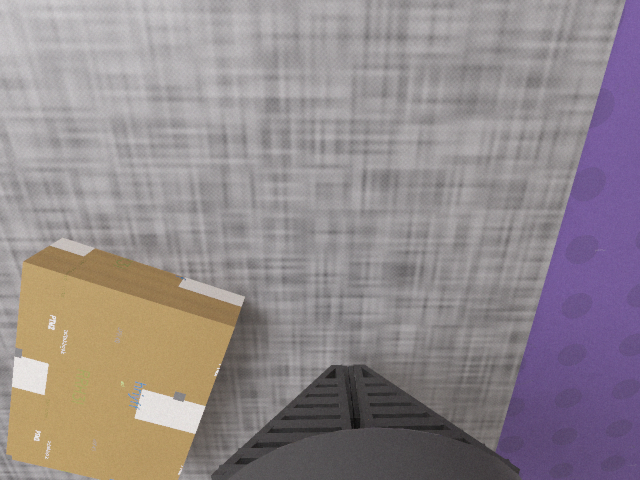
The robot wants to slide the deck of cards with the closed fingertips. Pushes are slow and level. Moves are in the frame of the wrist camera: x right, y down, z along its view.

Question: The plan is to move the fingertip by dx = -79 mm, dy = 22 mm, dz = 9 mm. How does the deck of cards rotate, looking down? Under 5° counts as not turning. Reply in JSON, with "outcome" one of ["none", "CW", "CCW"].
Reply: {"outcome": "CW"}
